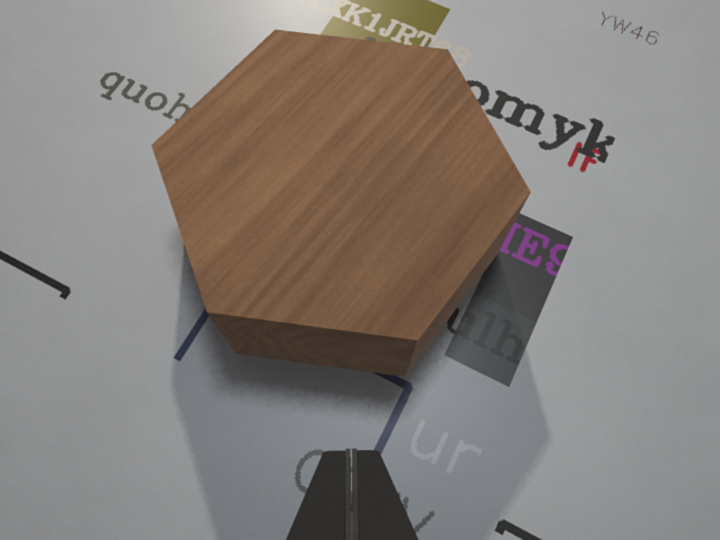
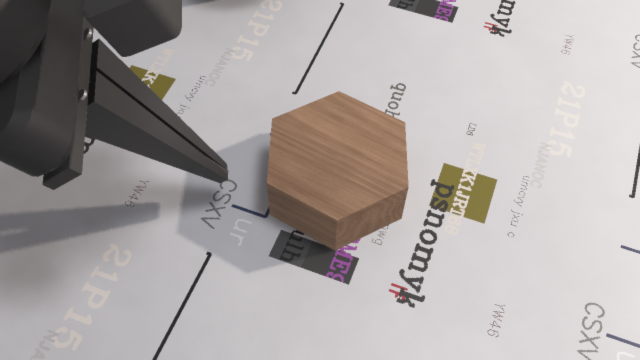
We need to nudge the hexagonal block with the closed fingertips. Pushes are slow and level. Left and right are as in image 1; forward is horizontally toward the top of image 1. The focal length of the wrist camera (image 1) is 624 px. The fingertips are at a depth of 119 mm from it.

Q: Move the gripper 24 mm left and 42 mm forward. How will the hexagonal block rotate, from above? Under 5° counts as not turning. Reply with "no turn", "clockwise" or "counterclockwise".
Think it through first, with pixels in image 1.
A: The push goes from [351, 459] to [240, 257].
In image 1, it goes mostly up.
The center of mass is at [340, 203]. Projected to the push's height, it's at [339, 186].
The push's line passes left of the center of mass.
Pushing up, left of the center of mass, turns it clockwise.
Answer: clockwise

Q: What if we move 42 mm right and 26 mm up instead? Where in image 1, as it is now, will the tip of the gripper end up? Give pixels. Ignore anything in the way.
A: [628, 443]

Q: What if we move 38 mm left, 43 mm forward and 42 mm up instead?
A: [105, 144]

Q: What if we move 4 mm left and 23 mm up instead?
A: [323, 445]
